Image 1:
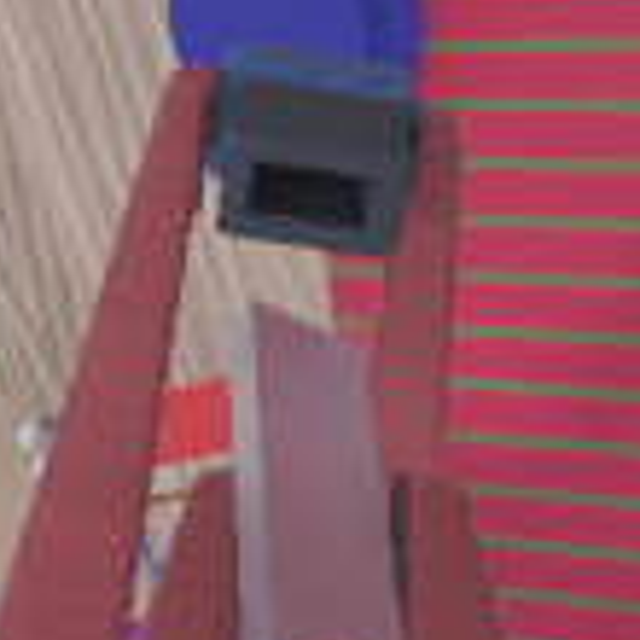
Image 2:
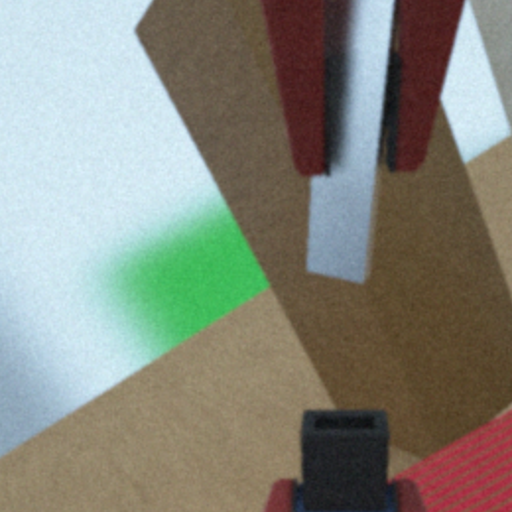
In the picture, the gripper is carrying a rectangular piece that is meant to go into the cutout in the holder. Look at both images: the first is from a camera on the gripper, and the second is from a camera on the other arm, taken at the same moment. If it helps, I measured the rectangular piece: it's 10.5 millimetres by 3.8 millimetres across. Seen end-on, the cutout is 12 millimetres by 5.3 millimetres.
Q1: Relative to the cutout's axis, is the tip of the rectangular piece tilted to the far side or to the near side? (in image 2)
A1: far side
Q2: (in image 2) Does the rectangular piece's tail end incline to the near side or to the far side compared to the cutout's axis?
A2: near side
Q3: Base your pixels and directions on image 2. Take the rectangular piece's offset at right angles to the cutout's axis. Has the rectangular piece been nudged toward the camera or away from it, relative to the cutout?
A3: Toward it
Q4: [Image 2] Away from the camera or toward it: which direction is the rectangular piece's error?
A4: Toward the camera.
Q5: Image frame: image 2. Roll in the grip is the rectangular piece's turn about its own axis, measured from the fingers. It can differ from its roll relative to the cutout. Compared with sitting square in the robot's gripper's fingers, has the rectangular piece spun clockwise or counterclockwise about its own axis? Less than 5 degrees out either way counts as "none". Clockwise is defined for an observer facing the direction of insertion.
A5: clockwise
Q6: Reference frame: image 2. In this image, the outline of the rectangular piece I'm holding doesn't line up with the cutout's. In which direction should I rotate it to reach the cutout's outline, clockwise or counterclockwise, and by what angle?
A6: Counterclockwise, 19°.
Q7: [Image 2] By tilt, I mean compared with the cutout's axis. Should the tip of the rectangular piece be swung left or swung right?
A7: It should be swung right.
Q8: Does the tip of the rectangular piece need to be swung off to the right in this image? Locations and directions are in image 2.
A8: Yes.
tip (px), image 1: (295, 337)
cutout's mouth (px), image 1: (311, 197)
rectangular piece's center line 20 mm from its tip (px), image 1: (309, 484)
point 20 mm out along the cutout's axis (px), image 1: (311, 277)
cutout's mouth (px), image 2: (344, 421)
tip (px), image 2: (338, 274)
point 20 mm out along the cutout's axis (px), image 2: (344, 327)
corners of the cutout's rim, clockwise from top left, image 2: (315, 415), (373, 415), (375, 427), (314, 427)
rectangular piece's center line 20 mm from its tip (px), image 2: (347, 157)
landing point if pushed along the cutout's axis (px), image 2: (339, 424)
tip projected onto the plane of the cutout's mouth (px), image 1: (297, 208)
